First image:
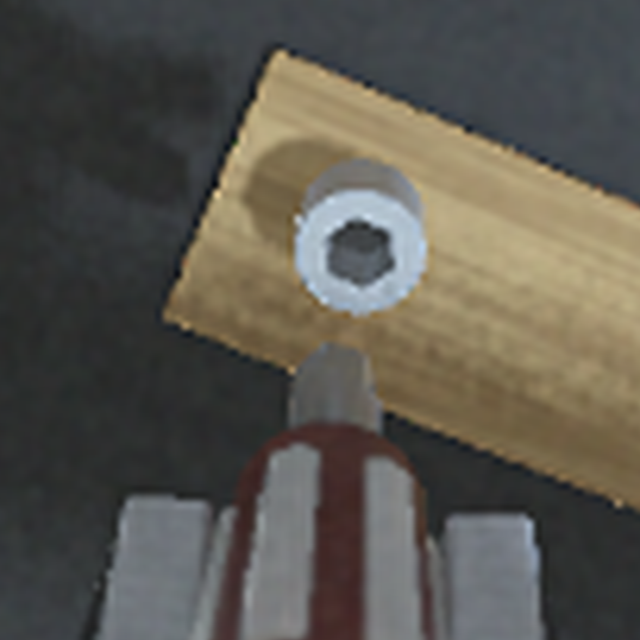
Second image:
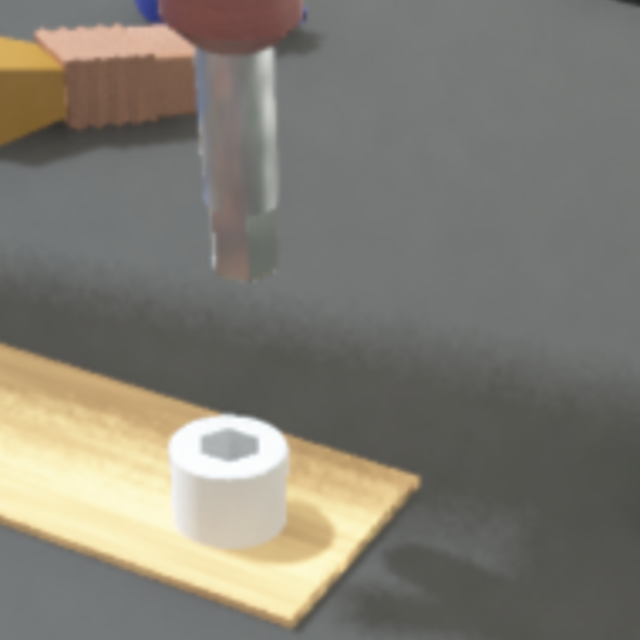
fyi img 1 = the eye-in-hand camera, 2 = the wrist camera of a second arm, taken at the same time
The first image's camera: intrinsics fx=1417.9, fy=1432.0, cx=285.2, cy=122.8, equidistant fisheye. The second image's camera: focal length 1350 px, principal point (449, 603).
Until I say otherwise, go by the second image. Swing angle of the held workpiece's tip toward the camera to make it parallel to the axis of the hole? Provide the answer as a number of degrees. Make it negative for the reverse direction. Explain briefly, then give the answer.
Tip at (245, 266)
30 mm back along its center line: (233, 45)
If it were straight, that would be at (244, 35)
The difference has a component of 8.3 px toward the camera
At about 2.46 px/mm, that's 8.3 / 2.46 = 3.4 mm
Its rear end leans asin(3.4 / 30) = 7° that way, so its tip points away from the camera
=> 7
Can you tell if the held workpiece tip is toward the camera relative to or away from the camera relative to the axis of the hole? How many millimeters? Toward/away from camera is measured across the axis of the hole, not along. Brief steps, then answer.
The second image: tip at (245, 266), hole at (229, 444)
The first image: tip at (335, 379), hole at (359, 253)
Let g be the gap along the axis, d the offset away from the second image's camera, and s the offset to the right in the second image
s ≈ 2.4 mm
In the second image it looks 24.0 mm out along the axis: 0.85 g + 0.53 d = 24.0
In the first image it looks 14.1 mm out along the axis: 0.37 g + 0.91 d + 0.19 s = 14.1
Solving: g = 25.3 mm, d = 4.7 mm
=> away, 4.7 mm
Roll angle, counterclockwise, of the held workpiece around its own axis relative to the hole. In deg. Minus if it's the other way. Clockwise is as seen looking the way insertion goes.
7
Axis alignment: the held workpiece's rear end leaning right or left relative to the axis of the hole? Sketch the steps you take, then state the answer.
Tip at (245, 266)
30 mm back along its center line: (233, 45)
If it were straight, that would be at (244, 35)
The difference has a component of 11.5 px left
At about 8.4 px/mm, that's 11.5 / 8.4 = 1.4 mm
Its rear end leans asin(1.4 / 30) = 3° that way, so its tip points right
=> left
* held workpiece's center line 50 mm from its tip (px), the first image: (324, 595)
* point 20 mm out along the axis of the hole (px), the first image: (353, 318)
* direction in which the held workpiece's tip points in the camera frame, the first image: [0.05, -0.17, 0.98]
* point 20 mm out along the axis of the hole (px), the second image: (227, 317)
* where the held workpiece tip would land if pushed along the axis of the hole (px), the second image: (245, 428)
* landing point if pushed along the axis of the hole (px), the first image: (345, 289)
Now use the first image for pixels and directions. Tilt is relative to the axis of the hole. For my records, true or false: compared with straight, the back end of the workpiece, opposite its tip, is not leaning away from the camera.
True
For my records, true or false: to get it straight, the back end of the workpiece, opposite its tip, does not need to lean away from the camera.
False
